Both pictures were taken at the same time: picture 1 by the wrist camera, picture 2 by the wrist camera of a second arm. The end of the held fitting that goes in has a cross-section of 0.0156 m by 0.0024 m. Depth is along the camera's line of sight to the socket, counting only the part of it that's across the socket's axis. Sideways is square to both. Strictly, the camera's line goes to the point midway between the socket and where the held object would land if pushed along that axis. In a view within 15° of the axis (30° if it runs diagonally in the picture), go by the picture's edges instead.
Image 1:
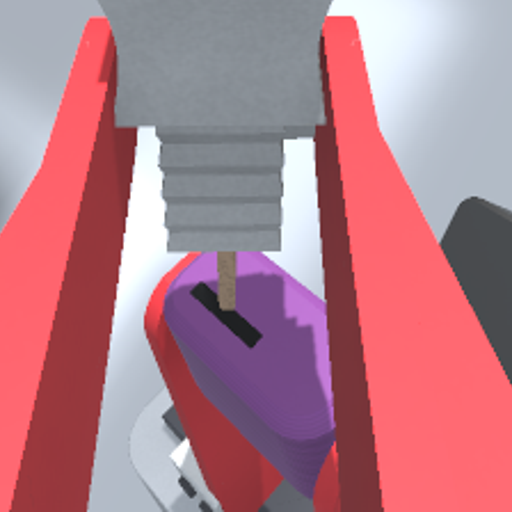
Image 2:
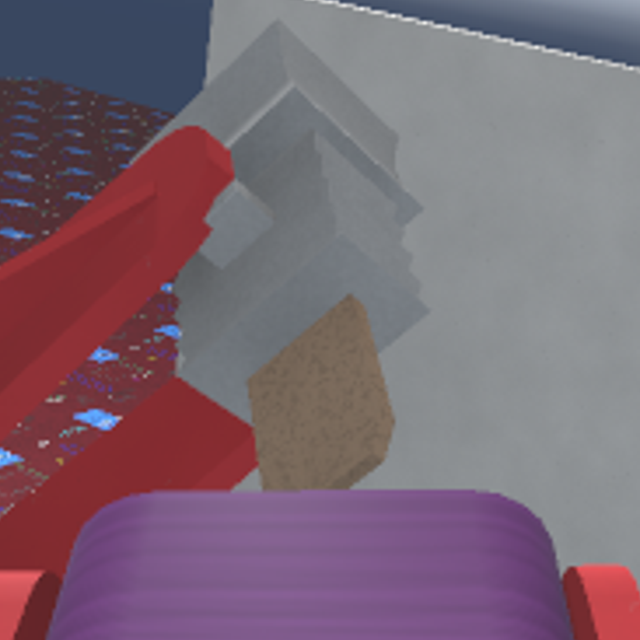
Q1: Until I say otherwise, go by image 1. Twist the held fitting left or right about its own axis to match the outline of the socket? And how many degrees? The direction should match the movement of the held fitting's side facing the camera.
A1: 43 degrees right
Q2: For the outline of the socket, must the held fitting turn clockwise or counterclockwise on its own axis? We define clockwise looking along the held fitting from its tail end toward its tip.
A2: counterclockwise
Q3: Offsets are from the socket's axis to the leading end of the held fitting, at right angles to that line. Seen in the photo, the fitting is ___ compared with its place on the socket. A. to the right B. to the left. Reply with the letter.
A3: A
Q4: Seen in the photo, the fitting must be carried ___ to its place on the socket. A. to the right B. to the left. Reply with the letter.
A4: B
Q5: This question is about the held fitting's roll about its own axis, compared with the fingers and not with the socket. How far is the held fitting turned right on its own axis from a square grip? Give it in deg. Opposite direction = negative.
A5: 0
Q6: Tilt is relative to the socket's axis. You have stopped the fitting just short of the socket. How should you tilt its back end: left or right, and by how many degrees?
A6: Left, 12°
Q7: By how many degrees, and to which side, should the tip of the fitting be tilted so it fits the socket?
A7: 12° to the right
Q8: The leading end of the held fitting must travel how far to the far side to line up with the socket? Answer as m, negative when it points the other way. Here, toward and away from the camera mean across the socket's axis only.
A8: 0.0038
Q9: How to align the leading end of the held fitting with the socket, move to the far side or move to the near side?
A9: far side
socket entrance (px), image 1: [225, 313]
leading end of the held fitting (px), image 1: [228, 275]
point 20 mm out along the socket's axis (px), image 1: [194, 241]
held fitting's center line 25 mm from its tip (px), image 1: [226, 166]
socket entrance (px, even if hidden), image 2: [384, 593]
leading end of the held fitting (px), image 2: [334, 491]
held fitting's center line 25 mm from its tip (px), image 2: [302, 333]
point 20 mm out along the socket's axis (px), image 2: [380, 464]
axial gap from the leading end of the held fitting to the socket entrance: 0.0139 m
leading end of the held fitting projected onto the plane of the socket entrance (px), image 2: [332, 584]
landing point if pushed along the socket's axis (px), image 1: [248, 324]
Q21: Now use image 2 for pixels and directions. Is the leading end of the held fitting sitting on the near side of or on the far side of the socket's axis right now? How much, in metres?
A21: 0.0012 m to the near side
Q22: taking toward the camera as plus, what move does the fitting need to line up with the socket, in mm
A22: -1.2 mm
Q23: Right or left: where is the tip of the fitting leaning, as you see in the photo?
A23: right
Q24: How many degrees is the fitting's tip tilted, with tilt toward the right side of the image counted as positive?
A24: 8°
